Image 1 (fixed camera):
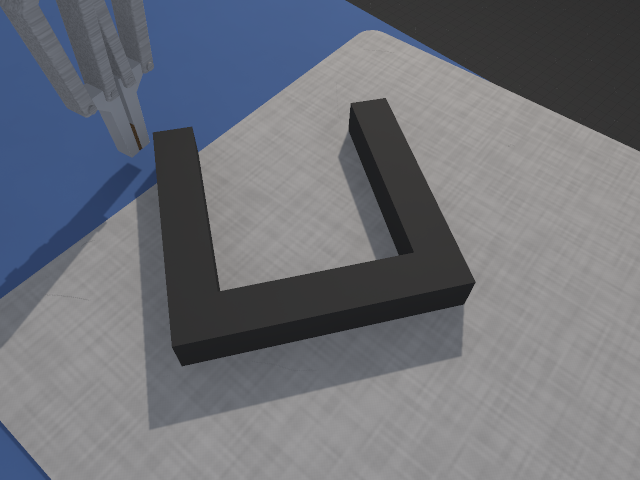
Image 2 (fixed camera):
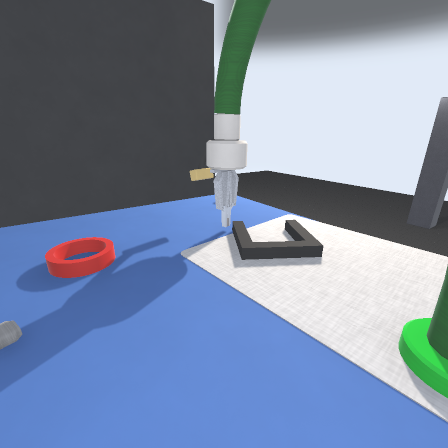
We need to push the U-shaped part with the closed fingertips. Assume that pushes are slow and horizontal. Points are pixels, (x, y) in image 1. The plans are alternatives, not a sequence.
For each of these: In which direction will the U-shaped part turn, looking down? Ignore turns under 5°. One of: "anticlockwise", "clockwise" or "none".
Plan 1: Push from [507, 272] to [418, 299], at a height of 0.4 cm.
clockwise
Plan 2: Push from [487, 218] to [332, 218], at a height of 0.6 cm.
anticlockwise
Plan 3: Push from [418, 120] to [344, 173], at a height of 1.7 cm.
anticlockwise
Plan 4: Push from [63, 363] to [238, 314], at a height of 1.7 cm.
anticlockwise
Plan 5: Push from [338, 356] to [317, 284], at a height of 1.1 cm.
none
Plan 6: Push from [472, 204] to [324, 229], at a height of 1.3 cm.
none
